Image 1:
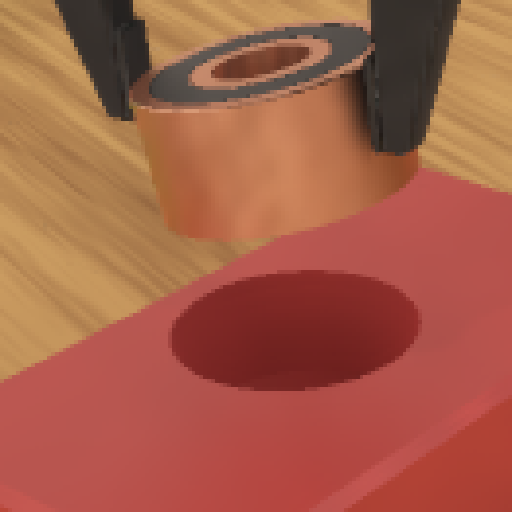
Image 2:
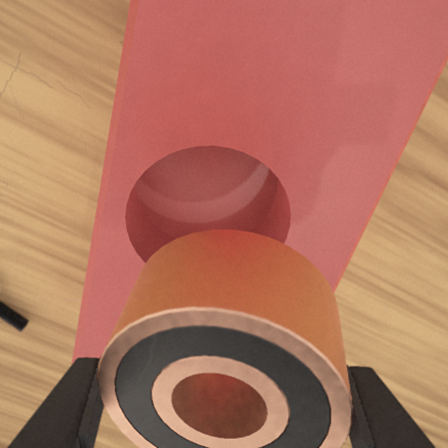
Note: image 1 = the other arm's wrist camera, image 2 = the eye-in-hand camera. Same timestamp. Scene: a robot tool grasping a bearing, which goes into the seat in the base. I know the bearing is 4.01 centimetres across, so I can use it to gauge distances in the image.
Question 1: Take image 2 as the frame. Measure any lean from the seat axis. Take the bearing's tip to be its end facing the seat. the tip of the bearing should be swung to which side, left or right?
left
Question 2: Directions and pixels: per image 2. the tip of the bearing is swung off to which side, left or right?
right
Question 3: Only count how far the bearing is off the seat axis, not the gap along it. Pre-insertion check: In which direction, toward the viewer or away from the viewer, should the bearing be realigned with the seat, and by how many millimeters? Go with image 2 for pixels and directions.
Toward the viewer, 4.6 mm
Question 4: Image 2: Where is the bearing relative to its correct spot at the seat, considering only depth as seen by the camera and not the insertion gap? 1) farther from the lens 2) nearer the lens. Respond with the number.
1
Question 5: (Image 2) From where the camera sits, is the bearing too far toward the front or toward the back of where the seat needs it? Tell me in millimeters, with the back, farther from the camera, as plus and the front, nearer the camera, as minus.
+4.6 mm
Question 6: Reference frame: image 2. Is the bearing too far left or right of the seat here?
right
